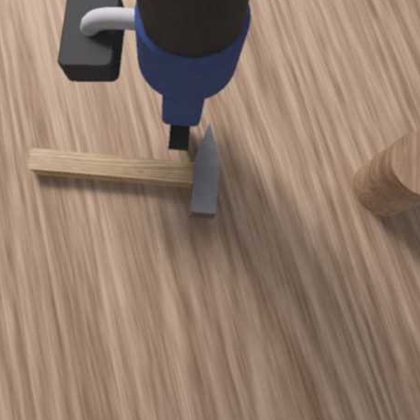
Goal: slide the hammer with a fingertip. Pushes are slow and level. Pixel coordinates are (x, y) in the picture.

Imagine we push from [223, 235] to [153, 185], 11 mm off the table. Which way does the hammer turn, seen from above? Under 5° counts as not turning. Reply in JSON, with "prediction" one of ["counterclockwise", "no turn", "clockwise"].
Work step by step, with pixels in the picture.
In the picture, it goes mostly left.
The center of mass is at [195, 177].
The push's line passes below the center of mass.
Pushing left, below the center of mass, turns it clockwise.
Answer: {"prediction": "clockwise"}
